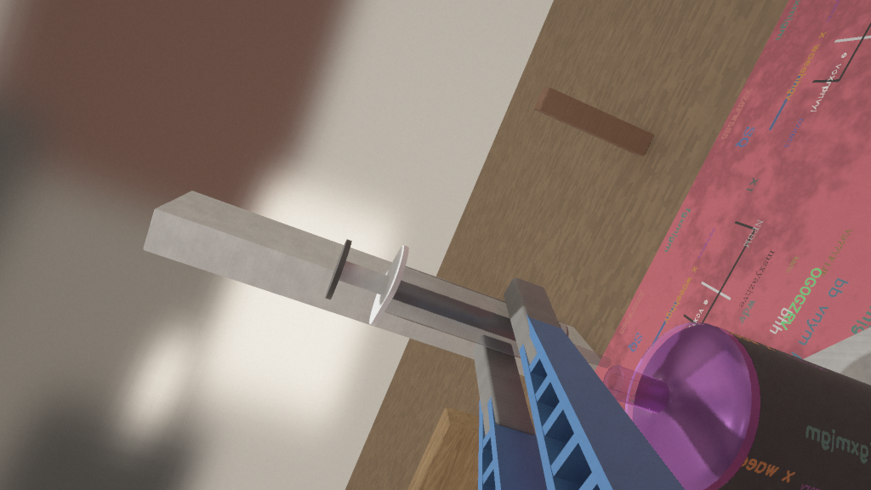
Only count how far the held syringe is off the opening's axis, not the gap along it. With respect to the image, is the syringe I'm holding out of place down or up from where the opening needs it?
up
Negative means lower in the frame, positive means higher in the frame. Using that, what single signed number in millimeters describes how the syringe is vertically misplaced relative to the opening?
+4.8 mm
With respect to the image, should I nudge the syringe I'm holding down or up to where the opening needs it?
down
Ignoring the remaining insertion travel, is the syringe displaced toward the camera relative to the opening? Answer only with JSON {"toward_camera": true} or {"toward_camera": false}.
{"toward_camera": false}
